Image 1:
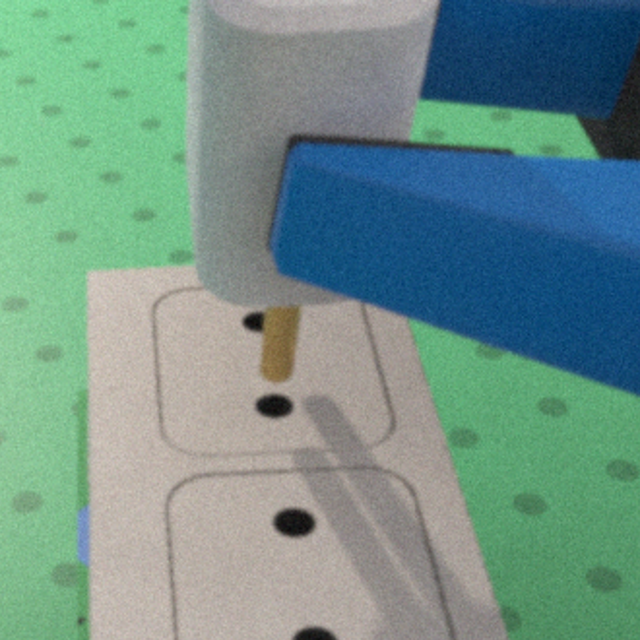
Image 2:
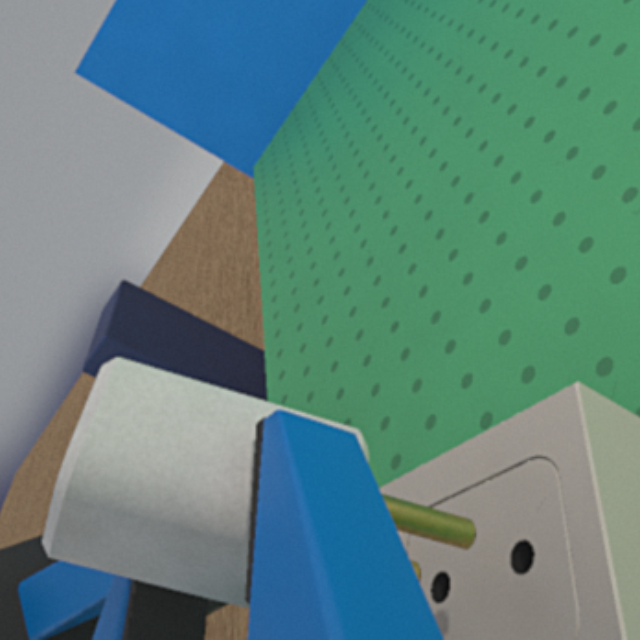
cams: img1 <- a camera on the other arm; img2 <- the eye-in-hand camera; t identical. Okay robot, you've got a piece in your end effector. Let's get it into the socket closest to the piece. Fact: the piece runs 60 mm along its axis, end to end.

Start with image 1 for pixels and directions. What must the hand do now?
Tilt the piece's rear end 2° left and 14° farther from the camera, pivoting on its tip. Then slide it straight in.
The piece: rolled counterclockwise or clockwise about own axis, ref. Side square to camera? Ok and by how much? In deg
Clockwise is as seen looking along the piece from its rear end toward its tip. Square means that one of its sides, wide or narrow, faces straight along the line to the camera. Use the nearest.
counterclockwise, 10°
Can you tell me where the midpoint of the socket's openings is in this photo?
[266, 362]
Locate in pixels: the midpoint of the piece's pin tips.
[269, 315]
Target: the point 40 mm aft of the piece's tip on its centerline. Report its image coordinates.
[294, 78]
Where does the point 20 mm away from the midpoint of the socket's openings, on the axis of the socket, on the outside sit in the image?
[271, 238]
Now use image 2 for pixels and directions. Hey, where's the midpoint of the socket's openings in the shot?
[479, 572]
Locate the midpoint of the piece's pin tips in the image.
[442, 556]
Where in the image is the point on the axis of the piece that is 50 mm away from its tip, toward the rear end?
[140, 473]
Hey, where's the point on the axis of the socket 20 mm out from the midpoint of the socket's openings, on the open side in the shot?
[382, 529]
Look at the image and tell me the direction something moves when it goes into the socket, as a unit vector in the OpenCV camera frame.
[0.82, 0.49, 0.29]
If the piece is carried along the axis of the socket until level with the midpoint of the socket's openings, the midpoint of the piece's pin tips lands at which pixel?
[479, 573]
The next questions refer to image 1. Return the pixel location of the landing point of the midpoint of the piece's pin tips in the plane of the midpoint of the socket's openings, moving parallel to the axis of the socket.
[267, 362]
